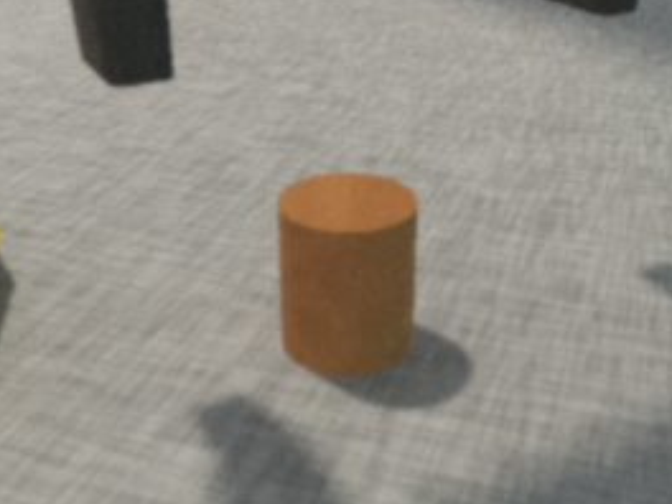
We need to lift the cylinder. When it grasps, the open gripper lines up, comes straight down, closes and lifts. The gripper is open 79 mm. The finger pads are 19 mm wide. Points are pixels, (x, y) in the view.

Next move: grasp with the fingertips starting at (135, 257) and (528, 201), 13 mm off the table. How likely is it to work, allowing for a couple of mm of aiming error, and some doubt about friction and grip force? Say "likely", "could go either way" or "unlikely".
unlikely
